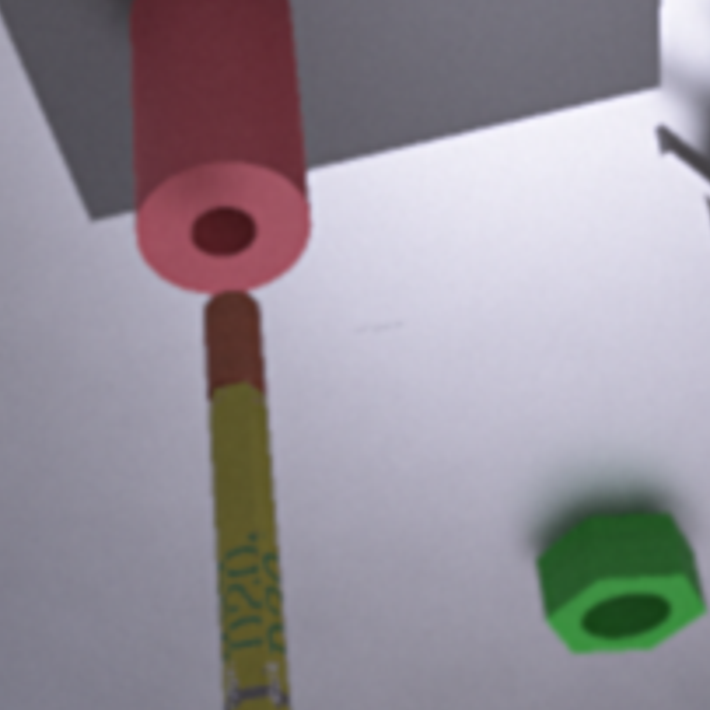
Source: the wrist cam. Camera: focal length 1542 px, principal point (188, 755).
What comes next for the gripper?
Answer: It's lined up and straight, so guide it straight in.
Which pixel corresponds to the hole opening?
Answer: (223, 232)
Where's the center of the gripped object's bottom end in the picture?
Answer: (231, 304)
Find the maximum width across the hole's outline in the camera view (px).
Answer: 68
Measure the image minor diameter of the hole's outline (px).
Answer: 51
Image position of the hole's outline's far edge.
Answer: (225, 257)
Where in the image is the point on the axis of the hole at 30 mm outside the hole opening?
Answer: (235, 428)
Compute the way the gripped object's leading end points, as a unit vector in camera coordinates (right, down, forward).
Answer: [-0.04, -0.89, 0.45]
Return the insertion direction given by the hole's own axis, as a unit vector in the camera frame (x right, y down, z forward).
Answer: [-0.04, -0.89, 0.45]
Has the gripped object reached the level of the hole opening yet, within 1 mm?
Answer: No
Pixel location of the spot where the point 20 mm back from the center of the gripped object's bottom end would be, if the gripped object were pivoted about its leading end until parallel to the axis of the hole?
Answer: (239, 440)
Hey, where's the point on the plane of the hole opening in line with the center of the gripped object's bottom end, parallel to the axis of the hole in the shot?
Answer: (226, 229)
